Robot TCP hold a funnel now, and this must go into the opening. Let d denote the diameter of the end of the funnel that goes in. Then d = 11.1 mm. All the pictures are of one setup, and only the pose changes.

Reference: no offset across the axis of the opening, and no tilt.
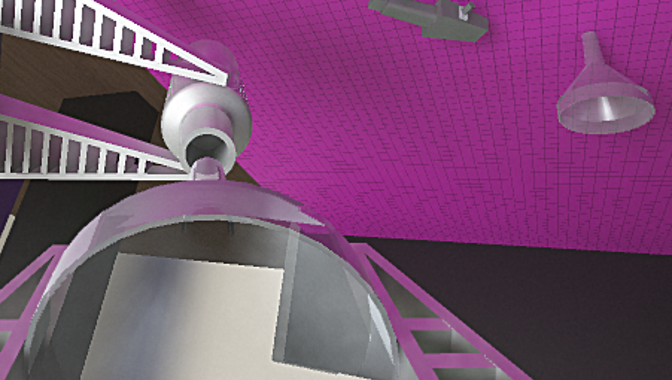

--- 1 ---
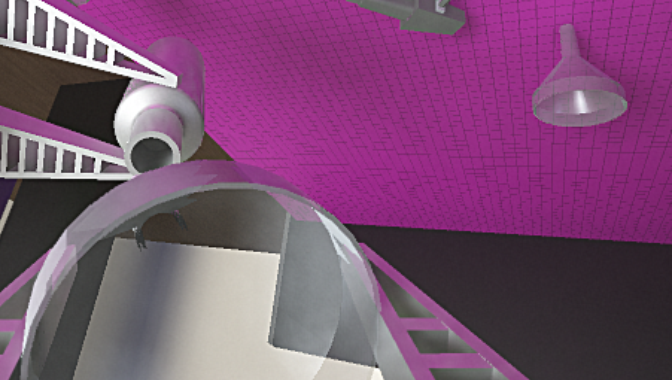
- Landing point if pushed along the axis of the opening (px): (148,163)

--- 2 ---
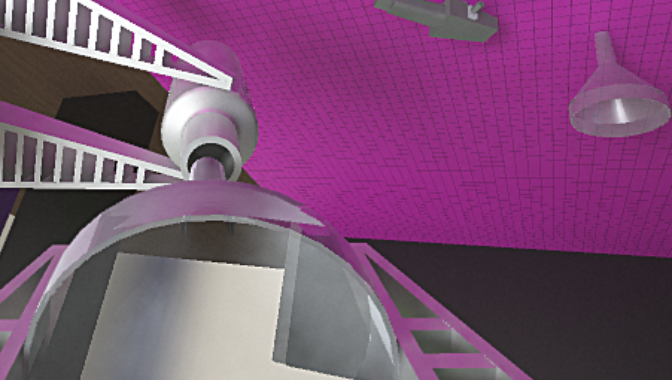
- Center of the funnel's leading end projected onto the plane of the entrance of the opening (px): (207,169)

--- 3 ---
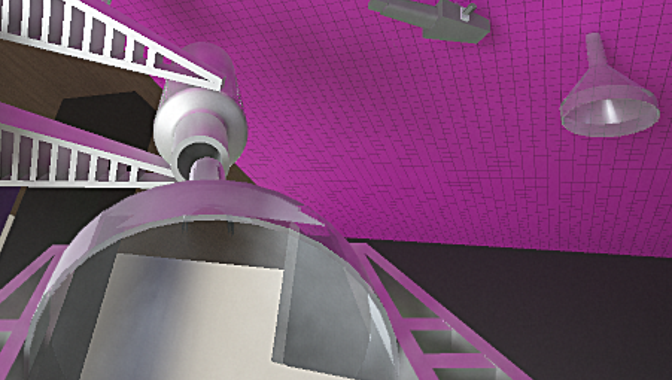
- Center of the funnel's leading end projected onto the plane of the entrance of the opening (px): (207,163)

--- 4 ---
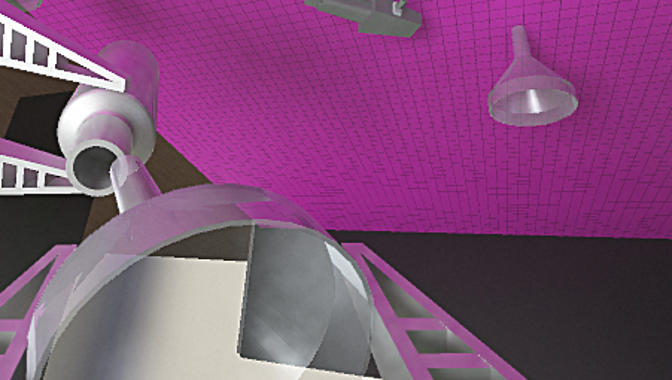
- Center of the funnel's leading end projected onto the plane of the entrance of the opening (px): (127,164)
